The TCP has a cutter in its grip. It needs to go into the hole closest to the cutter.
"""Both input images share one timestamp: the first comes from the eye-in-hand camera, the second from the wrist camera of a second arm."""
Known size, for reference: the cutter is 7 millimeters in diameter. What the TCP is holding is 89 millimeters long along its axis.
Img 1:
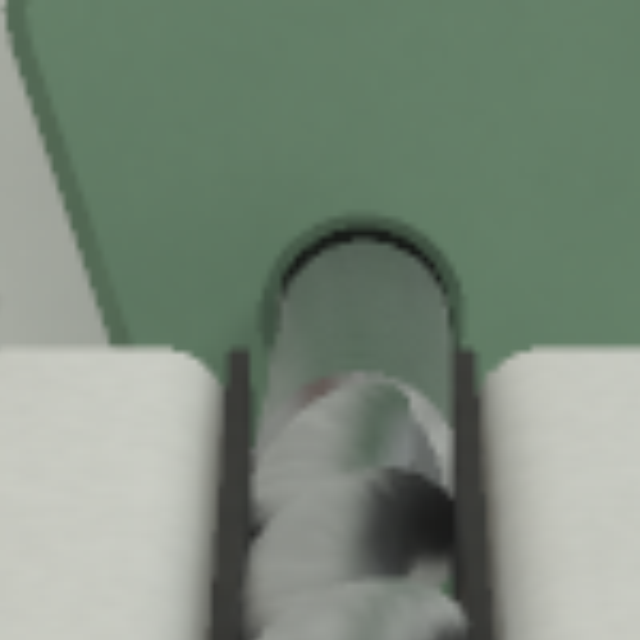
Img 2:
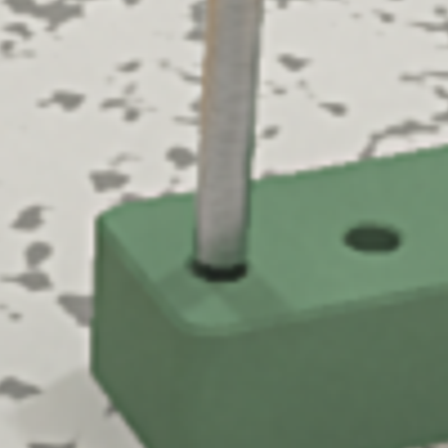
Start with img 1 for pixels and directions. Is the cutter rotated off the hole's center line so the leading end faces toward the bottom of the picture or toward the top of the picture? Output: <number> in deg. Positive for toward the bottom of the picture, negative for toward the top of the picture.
0
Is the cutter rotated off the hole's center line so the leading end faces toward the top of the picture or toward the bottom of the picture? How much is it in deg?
0 degrees
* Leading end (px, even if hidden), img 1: x=364, y=322
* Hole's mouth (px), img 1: x=362, y=316
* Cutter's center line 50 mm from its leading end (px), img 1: x=353, y=533
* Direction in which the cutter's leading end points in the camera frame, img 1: [0.01, -0.06, 1.00]
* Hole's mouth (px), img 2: x=218, y=265
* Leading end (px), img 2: x=219, y=257
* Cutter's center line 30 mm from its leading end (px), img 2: x=232, y=51
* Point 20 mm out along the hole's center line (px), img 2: x=227, y=131
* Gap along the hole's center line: 1.4 mm
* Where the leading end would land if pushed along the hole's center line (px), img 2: x=219, y=265
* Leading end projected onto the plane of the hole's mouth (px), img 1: x=364, y=318
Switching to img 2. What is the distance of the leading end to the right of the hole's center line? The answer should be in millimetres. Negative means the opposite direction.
0.1
